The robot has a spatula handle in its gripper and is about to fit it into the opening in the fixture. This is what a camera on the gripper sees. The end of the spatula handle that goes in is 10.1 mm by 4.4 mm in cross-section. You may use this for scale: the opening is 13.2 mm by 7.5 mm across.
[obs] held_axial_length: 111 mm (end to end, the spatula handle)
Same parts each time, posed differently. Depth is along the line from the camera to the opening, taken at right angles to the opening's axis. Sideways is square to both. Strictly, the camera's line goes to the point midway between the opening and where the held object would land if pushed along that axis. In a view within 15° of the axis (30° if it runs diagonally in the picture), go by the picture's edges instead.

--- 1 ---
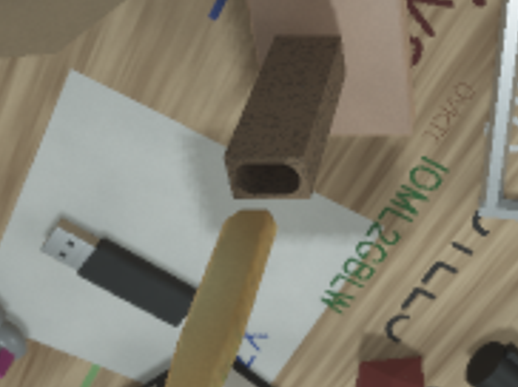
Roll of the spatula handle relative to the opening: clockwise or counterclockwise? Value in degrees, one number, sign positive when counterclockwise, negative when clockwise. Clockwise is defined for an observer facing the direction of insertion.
0
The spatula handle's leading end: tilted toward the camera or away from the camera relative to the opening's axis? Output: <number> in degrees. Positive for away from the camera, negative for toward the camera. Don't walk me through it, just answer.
0
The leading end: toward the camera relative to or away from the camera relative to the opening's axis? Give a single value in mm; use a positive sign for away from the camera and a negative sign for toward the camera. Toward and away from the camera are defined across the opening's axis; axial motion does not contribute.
0.0
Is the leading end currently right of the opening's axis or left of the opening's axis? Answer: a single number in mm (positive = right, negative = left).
0.0
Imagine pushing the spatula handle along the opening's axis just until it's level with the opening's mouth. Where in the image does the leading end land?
(267, 179)
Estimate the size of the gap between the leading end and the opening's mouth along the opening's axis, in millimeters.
11.7

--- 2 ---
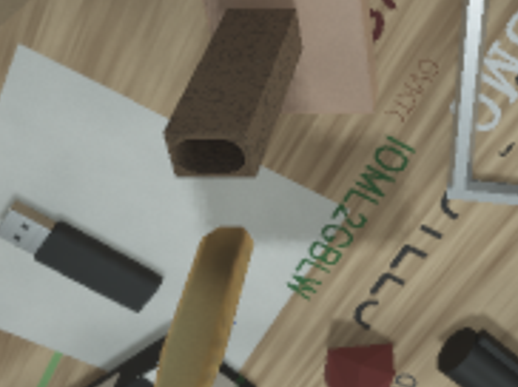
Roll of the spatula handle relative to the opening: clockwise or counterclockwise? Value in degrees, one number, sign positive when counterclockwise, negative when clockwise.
0
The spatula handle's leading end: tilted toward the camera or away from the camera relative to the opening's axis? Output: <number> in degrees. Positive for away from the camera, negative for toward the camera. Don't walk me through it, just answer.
+6
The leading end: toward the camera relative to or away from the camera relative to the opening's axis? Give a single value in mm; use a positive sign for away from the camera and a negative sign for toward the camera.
+9.5
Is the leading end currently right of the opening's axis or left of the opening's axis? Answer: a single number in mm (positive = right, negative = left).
+8.6
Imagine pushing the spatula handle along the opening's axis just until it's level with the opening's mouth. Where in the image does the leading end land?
(239, 209)
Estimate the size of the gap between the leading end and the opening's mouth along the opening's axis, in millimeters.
7.3

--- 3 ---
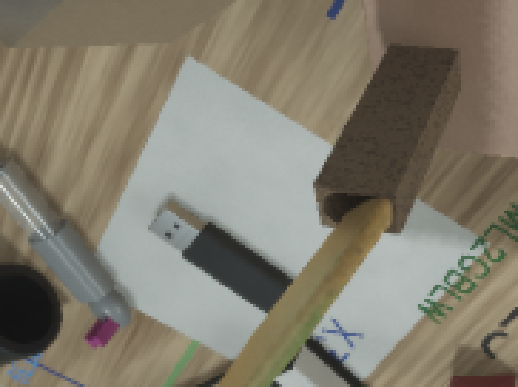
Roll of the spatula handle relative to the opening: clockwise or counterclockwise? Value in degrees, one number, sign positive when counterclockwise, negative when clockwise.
+25
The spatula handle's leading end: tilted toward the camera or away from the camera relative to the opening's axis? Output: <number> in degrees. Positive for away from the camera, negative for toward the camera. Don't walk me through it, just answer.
-7
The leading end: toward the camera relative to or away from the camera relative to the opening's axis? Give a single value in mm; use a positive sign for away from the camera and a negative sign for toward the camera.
-4.4
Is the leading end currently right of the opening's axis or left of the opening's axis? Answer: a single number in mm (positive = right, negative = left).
+3.0
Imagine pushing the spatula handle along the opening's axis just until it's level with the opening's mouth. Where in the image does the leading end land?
(379, 202)
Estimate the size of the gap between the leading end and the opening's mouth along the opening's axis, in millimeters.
0.8

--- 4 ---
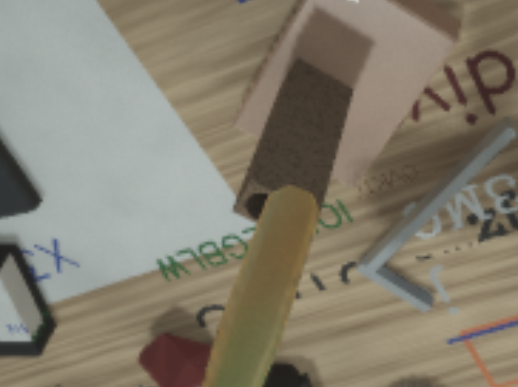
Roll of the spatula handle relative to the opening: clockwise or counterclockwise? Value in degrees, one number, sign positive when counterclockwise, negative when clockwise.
+10
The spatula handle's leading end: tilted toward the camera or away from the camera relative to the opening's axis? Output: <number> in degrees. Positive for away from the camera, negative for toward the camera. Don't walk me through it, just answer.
-5
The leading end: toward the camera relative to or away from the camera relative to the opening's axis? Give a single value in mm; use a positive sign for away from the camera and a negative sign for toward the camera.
-19.5
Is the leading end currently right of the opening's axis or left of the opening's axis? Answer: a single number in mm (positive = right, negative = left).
+3.0
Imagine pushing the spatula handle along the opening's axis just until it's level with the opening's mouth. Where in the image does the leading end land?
(313, 146)
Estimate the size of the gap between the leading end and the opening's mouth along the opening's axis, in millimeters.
16.2

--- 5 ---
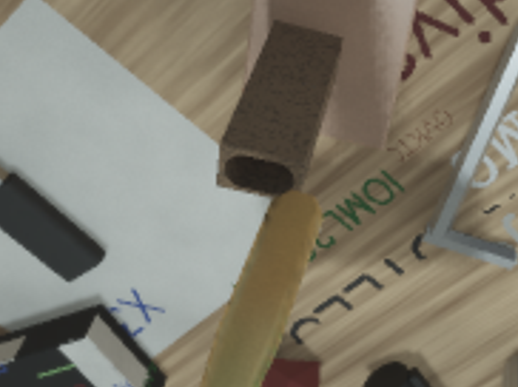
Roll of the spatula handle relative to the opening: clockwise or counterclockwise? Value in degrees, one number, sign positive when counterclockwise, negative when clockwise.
-2
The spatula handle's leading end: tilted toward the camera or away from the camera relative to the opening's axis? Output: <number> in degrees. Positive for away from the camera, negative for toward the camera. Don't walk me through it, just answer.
-6
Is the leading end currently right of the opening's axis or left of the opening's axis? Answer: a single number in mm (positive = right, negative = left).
+8.6
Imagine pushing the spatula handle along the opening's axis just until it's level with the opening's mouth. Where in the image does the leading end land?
(306, 181)
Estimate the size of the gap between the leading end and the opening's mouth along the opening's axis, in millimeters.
5.3

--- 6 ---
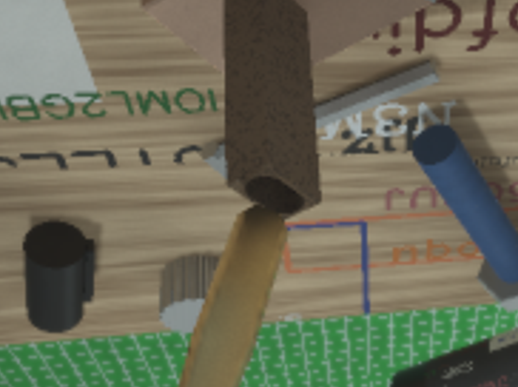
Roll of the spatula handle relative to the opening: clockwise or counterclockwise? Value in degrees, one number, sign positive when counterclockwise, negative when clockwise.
+32
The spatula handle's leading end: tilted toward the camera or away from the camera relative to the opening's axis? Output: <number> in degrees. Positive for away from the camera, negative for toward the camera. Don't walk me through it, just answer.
+17
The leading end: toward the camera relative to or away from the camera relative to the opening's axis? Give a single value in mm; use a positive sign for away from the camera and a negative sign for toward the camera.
+1.2
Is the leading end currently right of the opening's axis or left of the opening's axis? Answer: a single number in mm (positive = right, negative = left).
-1.7
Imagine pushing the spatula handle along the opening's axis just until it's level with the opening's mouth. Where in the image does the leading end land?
(266, 199)
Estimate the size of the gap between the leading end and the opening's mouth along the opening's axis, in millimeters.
3.4

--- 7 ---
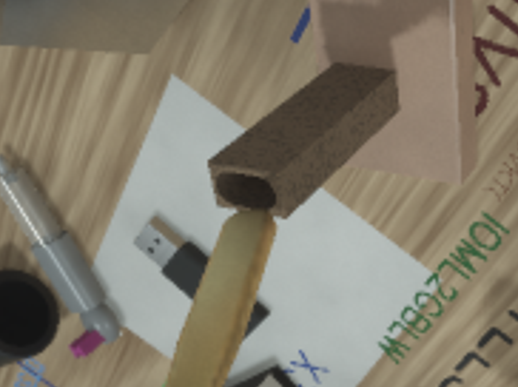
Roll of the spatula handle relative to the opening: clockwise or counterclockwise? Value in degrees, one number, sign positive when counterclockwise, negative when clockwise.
-1
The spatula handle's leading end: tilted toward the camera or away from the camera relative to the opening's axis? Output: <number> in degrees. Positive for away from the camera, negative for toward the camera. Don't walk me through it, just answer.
+10
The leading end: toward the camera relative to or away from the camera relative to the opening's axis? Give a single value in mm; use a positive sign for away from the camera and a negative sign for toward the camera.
-1.5
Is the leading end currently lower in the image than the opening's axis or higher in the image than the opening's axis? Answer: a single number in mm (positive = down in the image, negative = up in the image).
+4.3
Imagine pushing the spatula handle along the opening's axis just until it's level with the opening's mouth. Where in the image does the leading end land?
(265, 204)
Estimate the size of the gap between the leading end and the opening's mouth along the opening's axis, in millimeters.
3.9

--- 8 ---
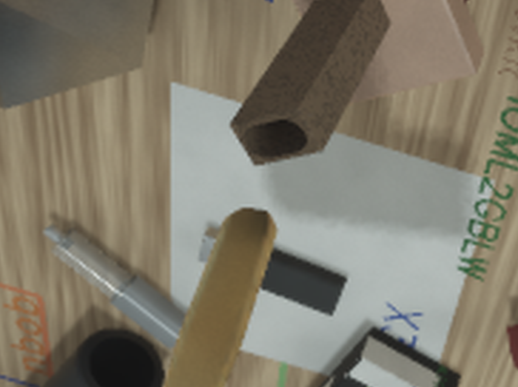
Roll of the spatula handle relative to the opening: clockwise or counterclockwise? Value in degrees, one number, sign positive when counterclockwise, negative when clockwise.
-31
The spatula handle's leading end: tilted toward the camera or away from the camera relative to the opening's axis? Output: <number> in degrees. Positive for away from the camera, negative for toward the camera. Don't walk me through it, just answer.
+7
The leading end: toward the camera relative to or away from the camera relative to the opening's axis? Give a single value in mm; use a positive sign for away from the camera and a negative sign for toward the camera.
+8.0
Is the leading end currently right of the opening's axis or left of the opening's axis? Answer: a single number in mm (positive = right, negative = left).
+3.8
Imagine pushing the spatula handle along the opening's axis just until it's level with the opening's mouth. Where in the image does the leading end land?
(277, 175)
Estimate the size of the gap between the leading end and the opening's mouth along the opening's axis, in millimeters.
12.4
